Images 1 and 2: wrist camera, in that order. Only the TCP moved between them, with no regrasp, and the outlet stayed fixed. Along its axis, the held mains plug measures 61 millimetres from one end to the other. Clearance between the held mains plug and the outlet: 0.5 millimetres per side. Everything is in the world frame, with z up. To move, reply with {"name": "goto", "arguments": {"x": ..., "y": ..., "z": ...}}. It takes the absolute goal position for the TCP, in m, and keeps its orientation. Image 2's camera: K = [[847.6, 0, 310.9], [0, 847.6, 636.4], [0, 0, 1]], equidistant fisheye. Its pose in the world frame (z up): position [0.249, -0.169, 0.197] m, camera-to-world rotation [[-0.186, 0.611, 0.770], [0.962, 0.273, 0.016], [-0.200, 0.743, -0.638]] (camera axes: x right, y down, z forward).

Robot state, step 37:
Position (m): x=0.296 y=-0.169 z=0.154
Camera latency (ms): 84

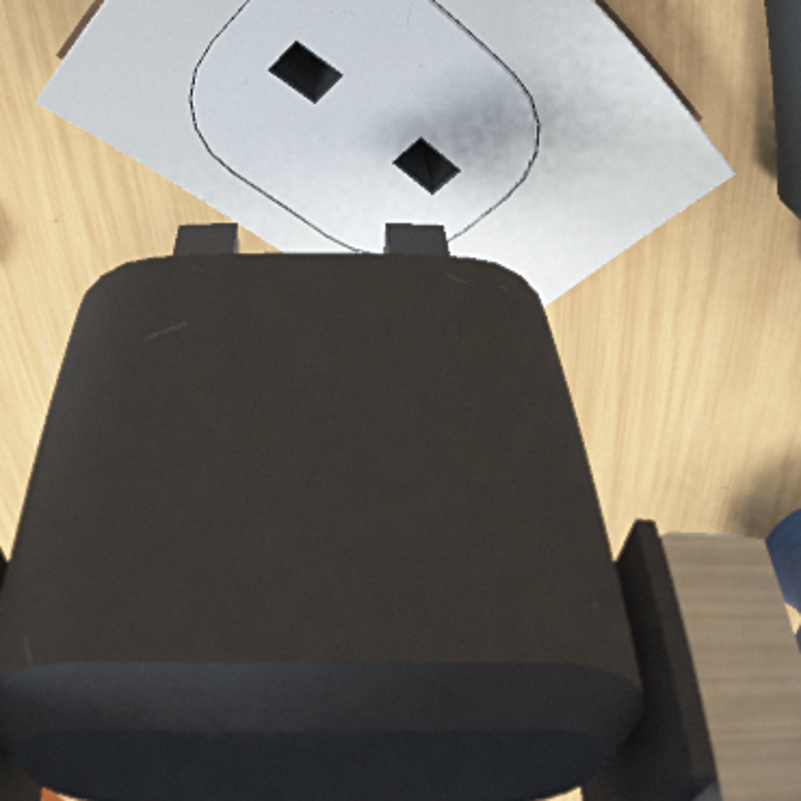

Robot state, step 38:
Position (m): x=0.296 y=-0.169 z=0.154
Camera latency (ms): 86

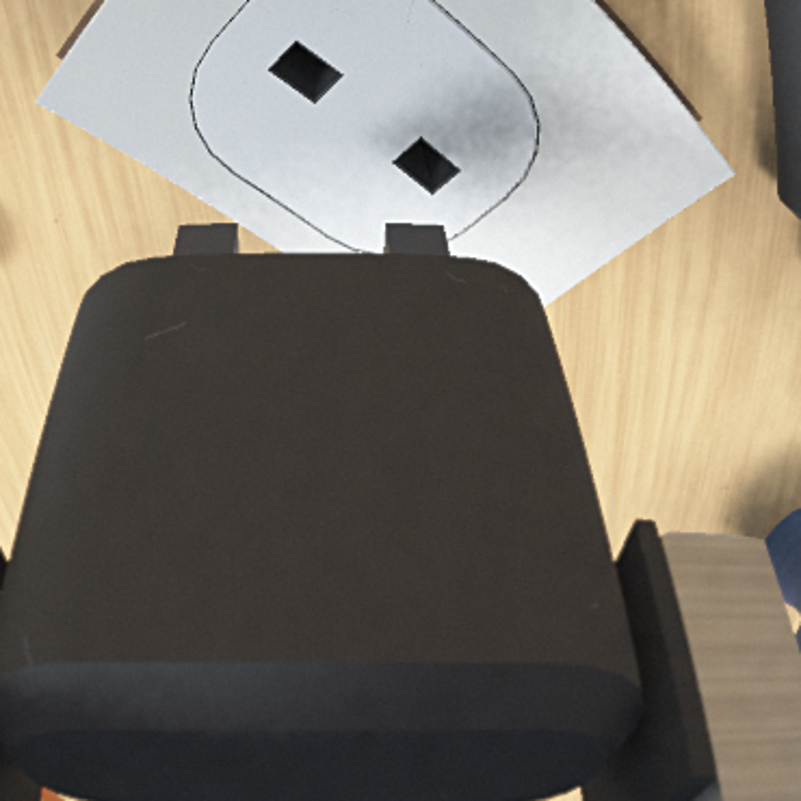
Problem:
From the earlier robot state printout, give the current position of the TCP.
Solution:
x=0.296 y=-0.169 z=0.154

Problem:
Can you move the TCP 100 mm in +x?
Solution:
{"name": "goto", "arguments": {"x": 0.396, "y": -0.169, "z": 0.154}}
